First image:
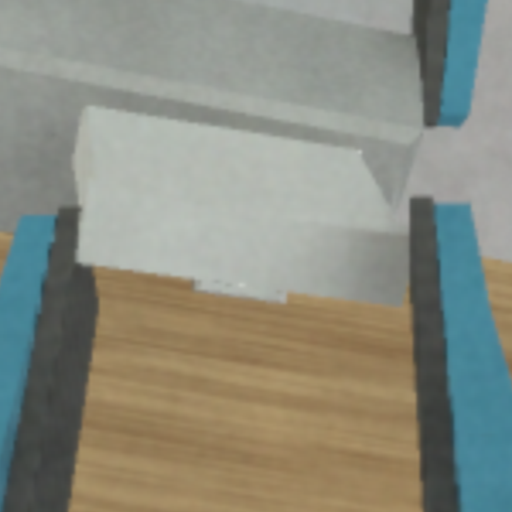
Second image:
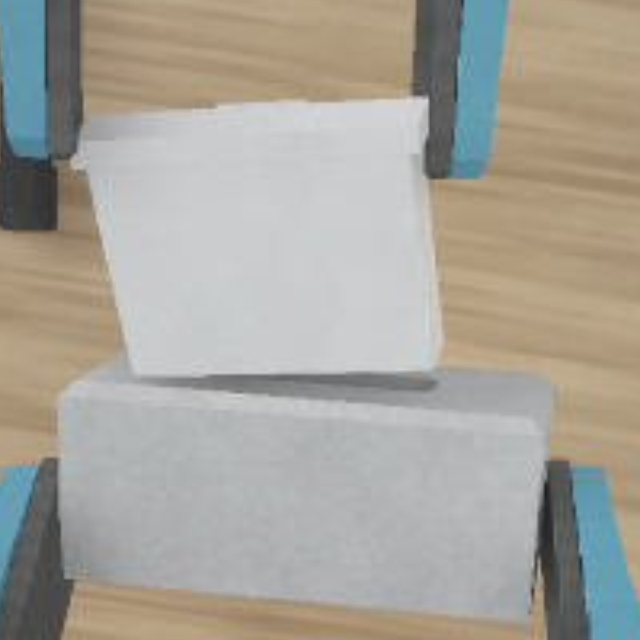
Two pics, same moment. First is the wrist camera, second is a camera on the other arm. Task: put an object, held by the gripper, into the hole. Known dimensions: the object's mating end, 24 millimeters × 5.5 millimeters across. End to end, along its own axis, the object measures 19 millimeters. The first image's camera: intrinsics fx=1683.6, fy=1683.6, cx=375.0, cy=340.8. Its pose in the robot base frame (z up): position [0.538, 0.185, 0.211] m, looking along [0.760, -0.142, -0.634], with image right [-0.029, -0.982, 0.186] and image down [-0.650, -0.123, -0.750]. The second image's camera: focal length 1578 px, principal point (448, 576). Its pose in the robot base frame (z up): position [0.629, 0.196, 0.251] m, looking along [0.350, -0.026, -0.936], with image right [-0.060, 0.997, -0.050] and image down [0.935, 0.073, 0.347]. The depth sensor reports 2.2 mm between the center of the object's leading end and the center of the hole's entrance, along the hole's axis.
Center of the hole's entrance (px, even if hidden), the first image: (219, 192)
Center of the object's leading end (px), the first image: (218, 157)
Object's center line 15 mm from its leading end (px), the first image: (243, 227)
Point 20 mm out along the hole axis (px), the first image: (207, 346)
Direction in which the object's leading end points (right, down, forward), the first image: [-0.21, -0.46, 0.86]
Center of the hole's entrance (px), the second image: (289, 373)
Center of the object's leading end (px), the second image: (288, 360)
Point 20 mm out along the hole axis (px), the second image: (297, 120)
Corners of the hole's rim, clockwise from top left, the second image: (135, 368), (155, 355), (440, 379), (432, 392)
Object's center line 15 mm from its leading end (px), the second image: (257, 175)
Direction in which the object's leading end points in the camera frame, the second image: [0.09, 0.82, 0.56]
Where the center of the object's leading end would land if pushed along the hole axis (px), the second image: (288, 387)
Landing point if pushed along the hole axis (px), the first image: (219, 142)
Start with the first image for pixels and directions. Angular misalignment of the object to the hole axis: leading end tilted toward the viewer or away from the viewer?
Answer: Away
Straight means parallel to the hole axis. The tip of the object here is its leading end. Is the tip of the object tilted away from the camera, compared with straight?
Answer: Yes
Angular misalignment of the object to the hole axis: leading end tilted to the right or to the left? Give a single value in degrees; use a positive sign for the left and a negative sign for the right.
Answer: 9
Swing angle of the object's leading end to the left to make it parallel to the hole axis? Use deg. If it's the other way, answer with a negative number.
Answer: -9
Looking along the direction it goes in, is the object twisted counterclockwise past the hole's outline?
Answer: No.
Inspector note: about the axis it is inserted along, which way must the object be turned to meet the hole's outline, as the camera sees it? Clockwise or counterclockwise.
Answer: counterclockwise
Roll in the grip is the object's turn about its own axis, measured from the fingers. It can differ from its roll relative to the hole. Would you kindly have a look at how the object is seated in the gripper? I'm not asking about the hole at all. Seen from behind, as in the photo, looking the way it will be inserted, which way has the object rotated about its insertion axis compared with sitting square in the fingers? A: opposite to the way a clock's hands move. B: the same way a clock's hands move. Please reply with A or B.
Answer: B
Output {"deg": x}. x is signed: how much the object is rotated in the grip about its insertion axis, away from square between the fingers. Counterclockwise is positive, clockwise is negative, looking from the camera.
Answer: {"deg": -16}
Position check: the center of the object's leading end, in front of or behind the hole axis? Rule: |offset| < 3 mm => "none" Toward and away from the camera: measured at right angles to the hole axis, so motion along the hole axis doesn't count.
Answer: In front
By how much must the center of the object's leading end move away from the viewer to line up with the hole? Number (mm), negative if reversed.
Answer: 5.5
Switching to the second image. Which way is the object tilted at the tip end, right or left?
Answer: Right
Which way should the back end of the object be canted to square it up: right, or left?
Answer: It should be canted right.
